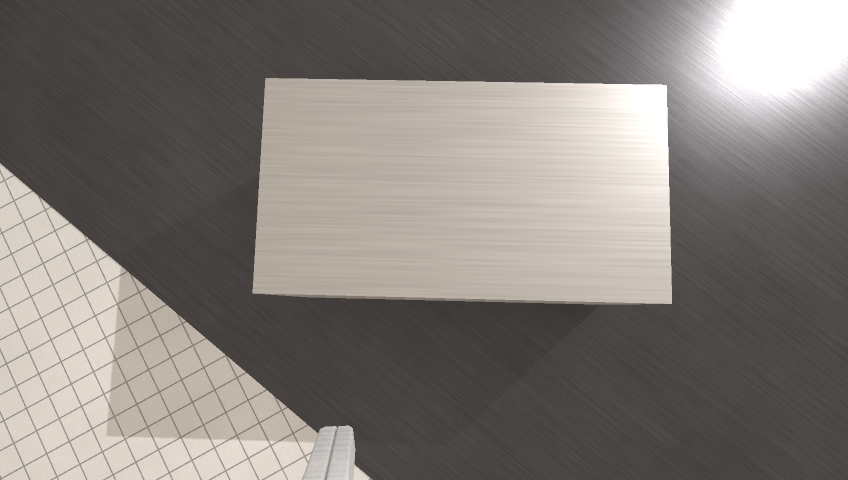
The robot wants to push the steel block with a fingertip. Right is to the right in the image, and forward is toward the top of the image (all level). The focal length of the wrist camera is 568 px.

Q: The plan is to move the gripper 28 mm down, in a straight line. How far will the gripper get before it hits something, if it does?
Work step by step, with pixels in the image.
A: Path of the gripper's tip: (338, 435) to (354, 413)
Height above the table: 51 mm to 22 mm
Nothing is in the way.
Answer: All the way

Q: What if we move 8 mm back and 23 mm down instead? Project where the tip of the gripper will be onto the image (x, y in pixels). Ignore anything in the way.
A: (351, 448)

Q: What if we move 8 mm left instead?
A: (306, 435)
